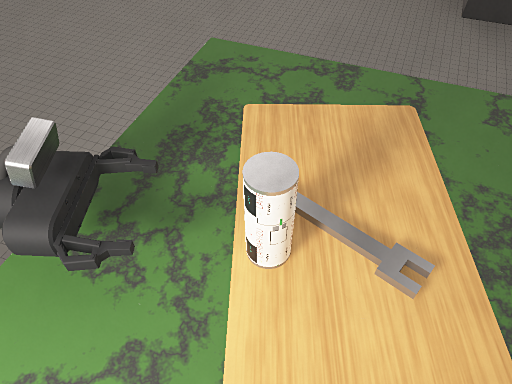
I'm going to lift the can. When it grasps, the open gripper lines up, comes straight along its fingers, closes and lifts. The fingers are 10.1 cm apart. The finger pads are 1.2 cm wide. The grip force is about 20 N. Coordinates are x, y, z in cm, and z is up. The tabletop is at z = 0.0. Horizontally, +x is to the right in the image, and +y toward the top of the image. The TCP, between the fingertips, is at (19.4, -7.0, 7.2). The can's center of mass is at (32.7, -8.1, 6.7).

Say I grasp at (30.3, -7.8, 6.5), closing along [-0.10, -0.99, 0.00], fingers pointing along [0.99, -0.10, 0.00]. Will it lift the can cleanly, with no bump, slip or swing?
No
